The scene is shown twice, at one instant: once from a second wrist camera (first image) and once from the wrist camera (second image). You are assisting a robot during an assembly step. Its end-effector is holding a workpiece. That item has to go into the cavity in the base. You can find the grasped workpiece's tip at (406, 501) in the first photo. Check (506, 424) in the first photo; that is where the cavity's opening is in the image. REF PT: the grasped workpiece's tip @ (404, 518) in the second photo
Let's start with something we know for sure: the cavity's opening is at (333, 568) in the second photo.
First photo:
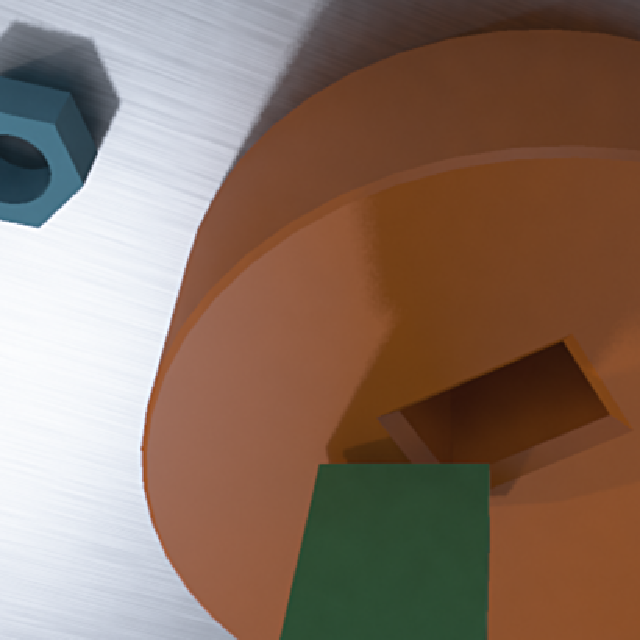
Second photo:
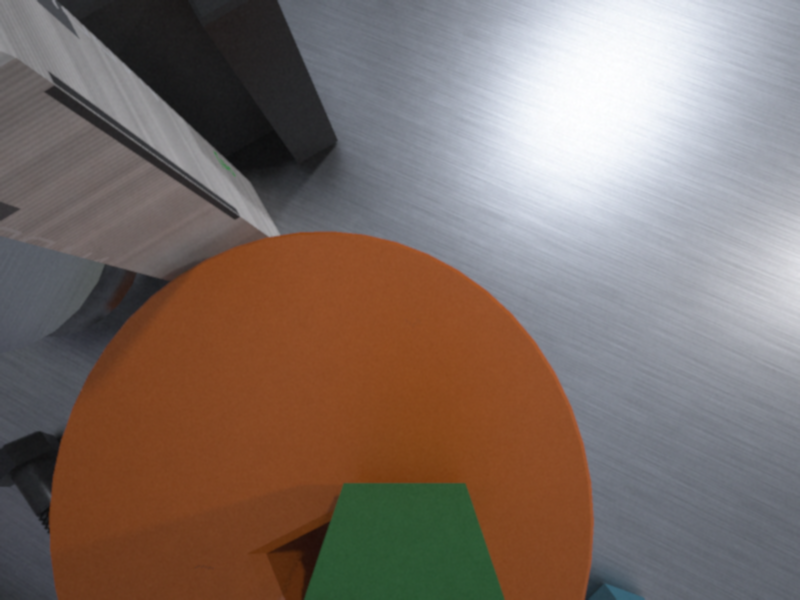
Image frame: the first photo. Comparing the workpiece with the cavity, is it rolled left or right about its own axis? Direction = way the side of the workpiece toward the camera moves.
Right
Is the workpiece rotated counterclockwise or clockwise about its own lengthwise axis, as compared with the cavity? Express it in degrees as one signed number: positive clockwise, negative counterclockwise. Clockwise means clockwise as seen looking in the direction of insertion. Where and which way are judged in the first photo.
27
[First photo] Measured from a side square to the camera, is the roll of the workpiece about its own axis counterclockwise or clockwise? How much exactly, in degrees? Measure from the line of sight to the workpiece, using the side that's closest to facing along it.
Counterclockwise, 8 degrees
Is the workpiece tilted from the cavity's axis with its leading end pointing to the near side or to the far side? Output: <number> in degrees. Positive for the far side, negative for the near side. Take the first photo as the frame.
7
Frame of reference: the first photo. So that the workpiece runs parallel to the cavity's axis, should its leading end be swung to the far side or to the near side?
Near side
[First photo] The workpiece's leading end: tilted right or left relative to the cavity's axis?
Right
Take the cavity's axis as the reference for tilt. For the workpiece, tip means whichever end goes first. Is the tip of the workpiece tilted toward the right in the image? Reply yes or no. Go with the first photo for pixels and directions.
yes
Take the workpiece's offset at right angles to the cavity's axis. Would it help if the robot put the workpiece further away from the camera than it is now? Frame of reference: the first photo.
No
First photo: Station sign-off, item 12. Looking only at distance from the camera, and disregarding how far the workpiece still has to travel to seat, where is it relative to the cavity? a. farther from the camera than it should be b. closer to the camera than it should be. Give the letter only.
a
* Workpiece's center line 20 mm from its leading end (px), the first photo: (391, 621)
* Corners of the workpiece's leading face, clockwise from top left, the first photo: (319, 461), (489, 461), (490, 539), (325, 539)
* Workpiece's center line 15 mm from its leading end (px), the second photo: (404, 582)
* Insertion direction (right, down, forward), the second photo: [0.06, 0.12, 0.99]
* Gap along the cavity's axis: 2.6 mm
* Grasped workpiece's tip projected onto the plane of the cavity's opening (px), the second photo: (405, 511)
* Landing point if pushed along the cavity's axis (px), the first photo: (406, 486)
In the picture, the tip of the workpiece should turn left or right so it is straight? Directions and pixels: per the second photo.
right
